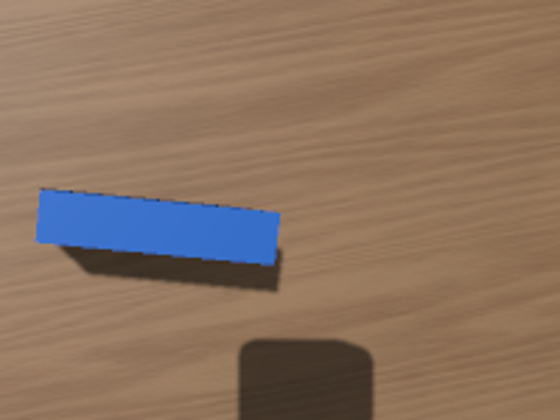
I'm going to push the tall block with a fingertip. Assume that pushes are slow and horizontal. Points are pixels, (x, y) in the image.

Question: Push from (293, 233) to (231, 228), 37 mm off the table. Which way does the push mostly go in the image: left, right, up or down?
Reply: left

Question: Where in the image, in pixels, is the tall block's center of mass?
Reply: (141, 221)

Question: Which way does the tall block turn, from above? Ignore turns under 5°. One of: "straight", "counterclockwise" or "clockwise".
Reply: straight
